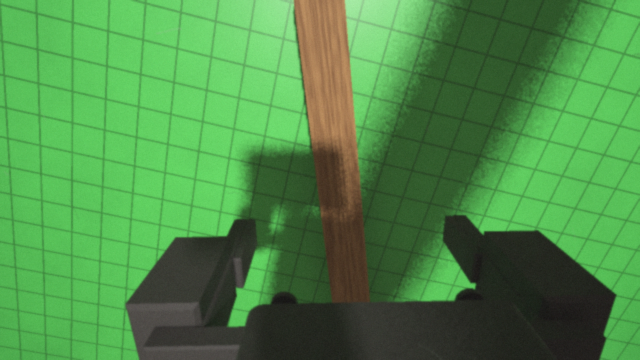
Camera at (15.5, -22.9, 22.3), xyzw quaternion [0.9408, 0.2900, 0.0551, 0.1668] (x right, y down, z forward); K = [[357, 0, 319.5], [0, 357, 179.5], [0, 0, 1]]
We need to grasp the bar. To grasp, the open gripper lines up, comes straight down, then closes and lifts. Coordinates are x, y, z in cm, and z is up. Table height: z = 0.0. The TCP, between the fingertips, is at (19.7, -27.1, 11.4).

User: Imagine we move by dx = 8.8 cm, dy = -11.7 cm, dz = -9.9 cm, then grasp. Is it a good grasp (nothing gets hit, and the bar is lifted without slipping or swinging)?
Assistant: Yes.

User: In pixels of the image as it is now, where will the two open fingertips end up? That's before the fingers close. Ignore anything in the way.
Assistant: (298, 341) and (384, 340)

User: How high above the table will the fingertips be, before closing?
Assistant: 1.5 cm

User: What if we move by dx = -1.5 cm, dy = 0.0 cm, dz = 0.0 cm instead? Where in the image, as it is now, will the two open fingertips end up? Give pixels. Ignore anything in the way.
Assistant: (218, 209) and (409, 205)

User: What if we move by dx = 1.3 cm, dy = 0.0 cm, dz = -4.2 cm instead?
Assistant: (296, 201) and (434, 198)

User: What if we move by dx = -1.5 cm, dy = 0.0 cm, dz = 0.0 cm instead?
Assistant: (218, 209) and (409, 205)

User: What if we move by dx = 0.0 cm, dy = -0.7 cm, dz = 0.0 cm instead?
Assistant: (246, 245) and (429, 242)

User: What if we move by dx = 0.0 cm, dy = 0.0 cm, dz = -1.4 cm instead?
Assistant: (262, 213) and (431, 210)

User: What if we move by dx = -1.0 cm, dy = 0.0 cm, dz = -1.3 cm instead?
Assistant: (240, 201) and (411, 197)

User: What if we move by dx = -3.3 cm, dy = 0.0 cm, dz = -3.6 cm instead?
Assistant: (202, 150) and (354, 147)

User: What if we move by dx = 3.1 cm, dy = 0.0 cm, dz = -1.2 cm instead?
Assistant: (330, 256) and (493, 253)
